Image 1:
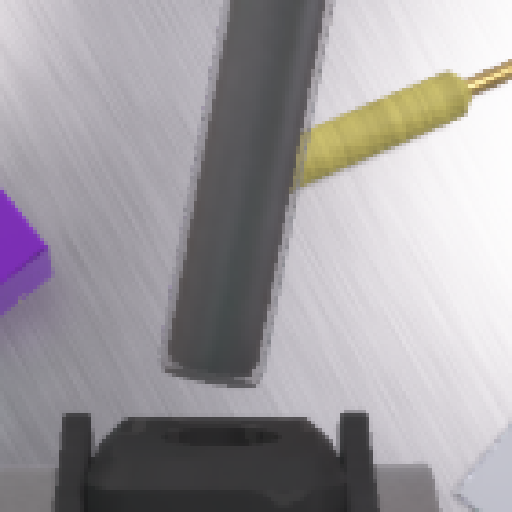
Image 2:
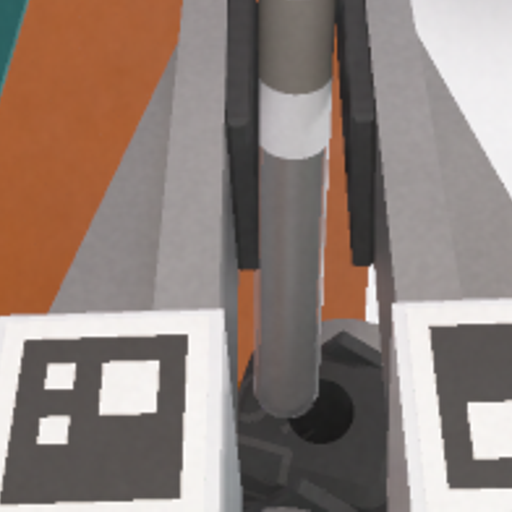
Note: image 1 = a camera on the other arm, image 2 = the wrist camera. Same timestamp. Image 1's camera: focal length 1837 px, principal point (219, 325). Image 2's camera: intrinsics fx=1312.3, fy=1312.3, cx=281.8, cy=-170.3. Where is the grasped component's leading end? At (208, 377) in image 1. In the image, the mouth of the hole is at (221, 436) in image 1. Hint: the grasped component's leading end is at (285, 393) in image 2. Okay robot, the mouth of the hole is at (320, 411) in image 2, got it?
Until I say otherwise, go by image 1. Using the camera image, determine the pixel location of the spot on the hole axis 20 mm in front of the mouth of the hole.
(220, 174)
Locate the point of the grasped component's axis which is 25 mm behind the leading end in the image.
(267, 62)
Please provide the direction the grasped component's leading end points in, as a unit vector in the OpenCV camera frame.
[-0.18, 0.98, 0.10]
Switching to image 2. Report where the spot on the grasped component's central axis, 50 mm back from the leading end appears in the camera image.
(294, 93)
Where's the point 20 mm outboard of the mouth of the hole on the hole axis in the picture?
(318, 328)
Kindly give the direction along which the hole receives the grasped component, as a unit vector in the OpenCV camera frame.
[0.03, 0.79, 0.62]
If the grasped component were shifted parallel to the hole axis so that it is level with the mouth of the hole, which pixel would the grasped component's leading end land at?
(286, 409)
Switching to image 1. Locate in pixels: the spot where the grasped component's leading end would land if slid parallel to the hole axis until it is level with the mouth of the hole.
(209, 427)
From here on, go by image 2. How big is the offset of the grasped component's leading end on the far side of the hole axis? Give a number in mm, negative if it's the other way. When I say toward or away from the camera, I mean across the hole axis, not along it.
0.5
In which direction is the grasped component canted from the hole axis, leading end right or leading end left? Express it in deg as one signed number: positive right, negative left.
-3
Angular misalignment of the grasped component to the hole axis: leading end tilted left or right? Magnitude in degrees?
Left, 3 degrees
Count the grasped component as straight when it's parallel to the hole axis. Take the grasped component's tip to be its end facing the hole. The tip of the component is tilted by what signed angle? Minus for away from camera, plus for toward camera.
+10°
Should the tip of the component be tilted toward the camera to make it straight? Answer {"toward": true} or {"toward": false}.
{"toward": false}
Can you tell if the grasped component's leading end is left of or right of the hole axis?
Left
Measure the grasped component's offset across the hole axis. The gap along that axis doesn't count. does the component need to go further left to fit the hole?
no
